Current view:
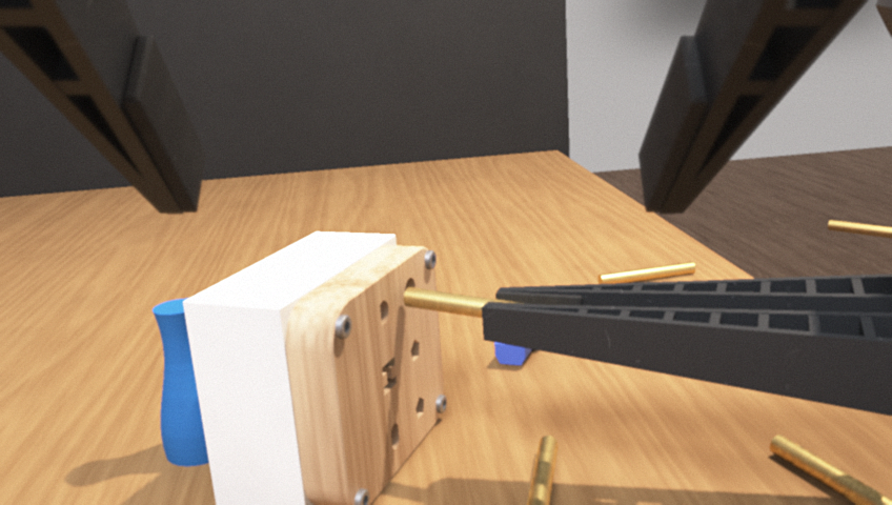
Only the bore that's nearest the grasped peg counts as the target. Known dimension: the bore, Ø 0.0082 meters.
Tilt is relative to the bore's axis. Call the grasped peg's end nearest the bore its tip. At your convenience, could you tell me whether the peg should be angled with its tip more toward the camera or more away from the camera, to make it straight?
Toward
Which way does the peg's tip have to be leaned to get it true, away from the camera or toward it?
Toward
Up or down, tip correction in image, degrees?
Down 4°
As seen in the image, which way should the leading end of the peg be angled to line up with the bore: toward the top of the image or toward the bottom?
bottom
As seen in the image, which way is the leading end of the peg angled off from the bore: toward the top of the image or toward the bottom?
top
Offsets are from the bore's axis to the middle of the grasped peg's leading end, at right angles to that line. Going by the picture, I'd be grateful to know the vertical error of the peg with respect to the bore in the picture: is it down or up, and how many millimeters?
Down, 2 mm
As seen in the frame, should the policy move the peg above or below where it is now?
Above
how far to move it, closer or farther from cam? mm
farther, 5 mm
